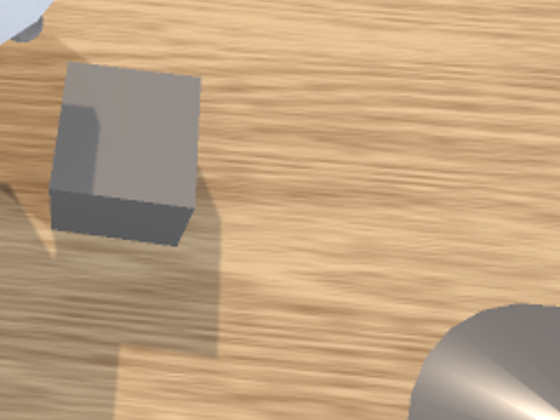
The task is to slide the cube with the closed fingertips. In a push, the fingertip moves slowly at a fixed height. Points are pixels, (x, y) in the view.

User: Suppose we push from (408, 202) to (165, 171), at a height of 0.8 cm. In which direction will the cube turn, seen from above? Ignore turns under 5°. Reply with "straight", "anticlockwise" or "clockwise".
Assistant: straight
